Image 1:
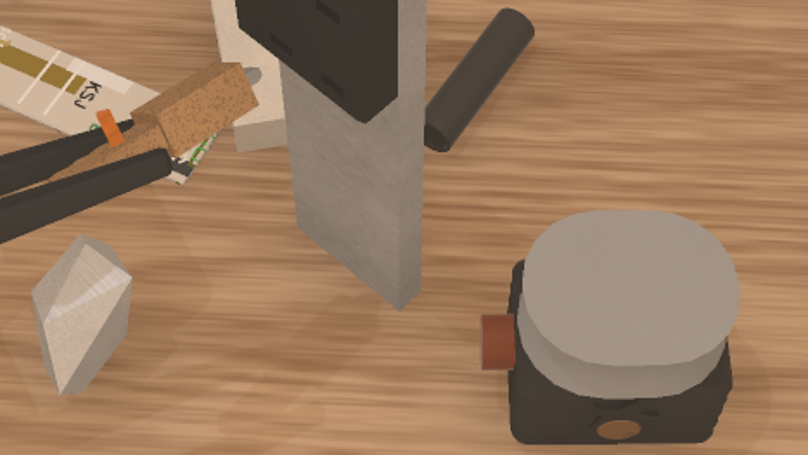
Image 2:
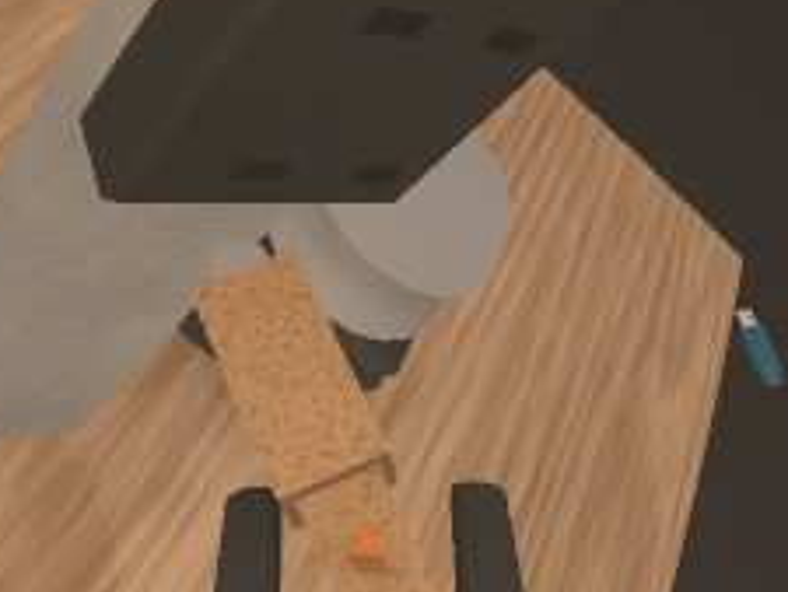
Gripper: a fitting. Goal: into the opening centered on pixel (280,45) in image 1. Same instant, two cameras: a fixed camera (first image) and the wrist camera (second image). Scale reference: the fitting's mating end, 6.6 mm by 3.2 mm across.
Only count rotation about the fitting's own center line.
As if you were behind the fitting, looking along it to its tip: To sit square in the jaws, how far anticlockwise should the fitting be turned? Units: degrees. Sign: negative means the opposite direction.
-5
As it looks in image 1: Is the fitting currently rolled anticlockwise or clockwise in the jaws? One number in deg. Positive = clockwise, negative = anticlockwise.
-5
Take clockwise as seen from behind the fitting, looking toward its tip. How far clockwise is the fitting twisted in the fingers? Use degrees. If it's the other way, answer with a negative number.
-5
